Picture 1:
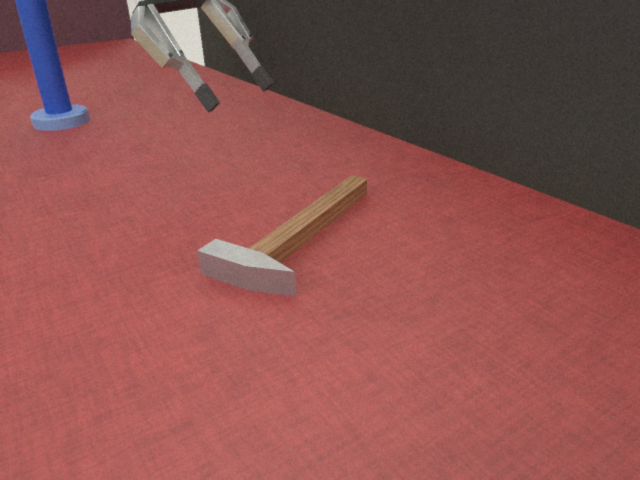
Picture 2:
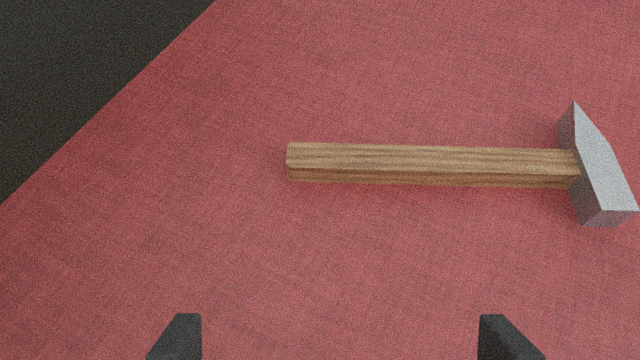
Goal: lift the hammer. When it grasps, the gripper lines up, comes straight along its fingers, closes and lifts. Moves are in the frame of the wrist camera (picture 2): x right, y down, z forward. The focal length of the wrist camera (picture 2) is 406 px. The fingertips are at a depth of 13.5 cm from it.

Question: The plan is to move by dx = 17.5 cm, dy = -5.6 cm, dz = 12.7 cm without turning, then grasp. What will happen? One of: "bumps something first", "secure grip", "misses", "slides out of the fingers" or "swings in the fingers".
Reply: secure grip

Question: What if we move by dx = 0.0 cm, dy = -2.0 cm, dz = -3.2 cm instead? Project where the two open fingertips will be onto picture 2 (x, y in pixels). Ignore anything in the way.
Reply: (164, 306) and (526, 308)

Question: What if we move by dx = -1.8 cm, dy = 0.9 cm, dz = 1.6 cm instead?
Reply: (166, 342) and (413, 343)

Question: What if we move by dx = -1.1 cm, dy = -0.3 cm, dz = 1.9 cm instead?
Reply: (186, 308) and (428, 309)

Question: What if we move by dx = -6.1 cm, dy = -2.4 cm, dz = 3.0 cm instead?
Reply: (73, 247) and (301, 249)

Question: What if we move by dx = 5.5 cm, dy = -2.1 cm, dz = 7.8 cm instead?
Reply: (351, 238) and (525, 240)

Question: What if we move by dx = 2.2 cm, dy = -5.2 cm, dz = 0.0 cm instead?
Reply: (269, 179) and (544, 181)

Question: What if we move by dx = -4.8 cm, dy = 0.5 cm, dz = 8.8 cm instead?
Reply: (161, 284) and (329, 284)
